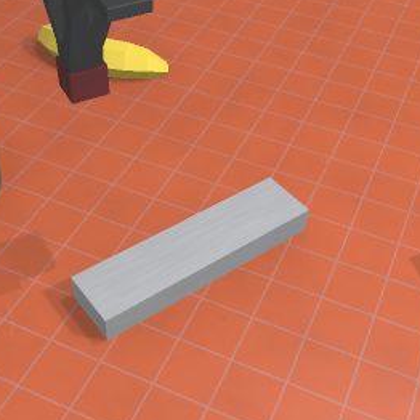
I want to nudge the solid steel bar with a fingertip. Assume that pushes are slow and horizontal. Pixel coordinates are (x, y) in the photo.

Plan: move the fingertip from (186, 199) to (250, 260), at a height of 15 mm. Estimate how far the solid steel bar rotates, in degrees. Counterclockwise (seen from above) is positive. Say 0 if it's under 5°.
-40
